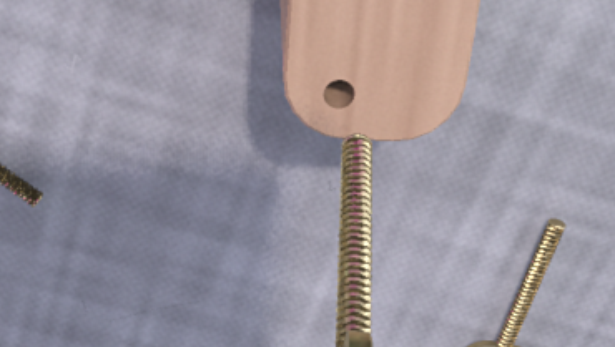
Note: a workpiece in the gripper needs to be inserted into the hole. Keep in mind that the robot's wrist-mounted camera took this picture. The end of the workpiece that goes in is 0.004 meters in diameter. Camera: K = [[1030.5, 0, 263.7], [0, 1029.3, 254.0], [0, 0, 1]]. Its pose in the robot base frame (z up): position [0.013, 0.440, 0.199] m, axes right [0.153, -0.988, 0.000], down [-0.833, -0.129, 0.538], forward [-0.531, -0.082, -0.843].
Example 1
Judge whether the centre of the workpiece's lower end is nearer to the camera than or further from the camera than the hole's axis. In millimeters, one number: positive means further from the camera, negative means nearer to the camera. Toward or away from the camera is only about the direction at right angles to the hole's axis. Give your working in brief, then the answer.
Leading end at x=357, y=143, hole at x=339, y=94
Gap along the axis ≈ 23.6 mm
Pushed straight in, it lands at x=344, y=72
Its miss has a component of 20.9 px nearer to the camera
Scale that way ≈ 6.27 px/mm
Offset = 20.9 / 6.27 = 3.3 mm
Answer: -3.3

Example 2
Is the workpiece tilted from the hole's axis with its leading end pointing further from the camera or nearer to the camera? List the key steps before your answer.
Leading end at x=357, y=143
30 mm back along its center line: x=353, y=333
If it were straight, that would be at x=379, y=274
The difference has a component of 62.1 px further from the camera
At about 7.69 px/mm, that's 62.1 / 7.69 = 8.1 mm
Its tail end leans asin(8.1 / 30) = 16° that way, so its leading end points nearer to the camera
Answer: nearer

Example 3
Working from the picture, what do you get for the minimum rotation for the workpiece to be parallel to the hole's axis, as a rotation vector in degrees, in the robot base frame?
[2, 17, 0]

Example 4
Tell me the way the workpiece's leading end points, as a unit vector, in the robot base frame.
[0.29, -0.03, -0.96]

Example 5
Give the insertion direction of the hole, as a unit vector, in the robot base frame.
[0.00, 0.00, -1.00]

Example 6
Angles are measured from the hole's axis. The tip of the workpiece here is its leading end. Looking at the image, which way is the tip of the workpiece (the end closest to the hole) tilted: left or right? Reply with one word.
right

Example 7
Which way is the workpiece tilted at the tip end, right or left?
Right
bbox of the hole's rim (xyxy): [323, 79, 354, 108]
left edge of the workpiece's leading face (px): x=341, y=145
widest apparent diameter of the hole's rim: 31 px
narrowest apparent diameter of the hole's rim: 29 px
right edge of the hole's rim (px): x=354, y=91
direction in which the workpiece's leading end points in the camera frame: [0.07, -0.76, 0.65]
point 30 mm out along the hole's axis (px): x=353, y=192
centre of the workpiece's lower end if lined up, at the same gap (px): x=350, y=168
